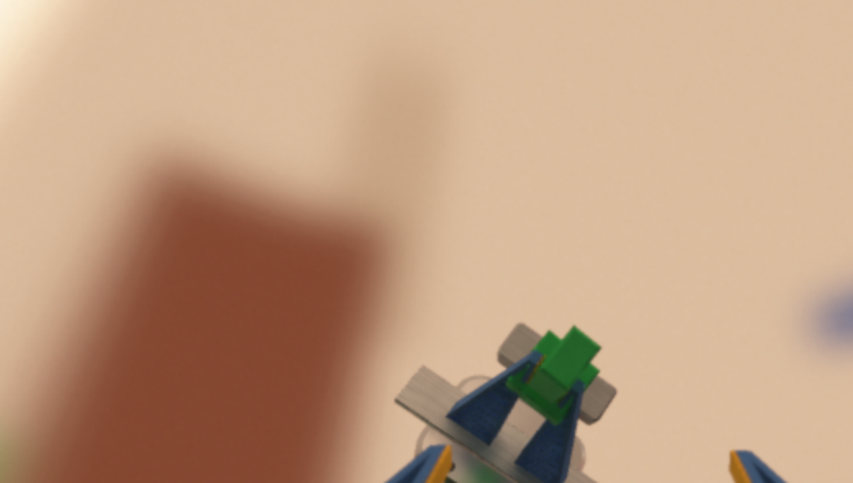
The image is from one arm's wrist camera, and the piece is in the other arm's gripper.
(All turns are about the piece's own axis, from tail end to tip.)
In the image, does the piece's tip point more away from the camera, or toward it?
toward
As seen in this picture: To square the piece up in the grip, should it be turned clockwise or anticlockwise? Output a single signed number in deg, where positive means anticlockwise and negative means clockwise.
5
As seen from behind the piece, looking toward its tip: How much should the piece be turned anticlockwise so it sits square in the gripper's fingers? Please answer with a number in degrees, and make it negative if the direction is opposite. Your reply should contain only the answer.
-5
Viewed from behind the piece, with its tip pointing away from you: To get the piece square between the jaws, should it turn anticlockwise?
no
